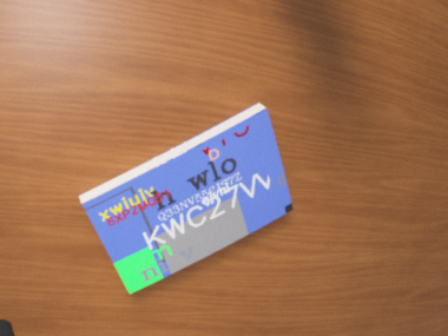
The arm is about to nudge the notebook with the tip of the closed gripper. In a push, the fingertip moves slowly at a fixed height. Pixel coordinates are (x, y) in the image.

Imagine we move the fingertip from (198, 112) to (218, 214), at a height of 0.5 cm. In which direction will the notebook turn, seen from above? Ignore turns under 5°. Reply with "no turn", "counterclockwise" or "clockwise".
clockwise
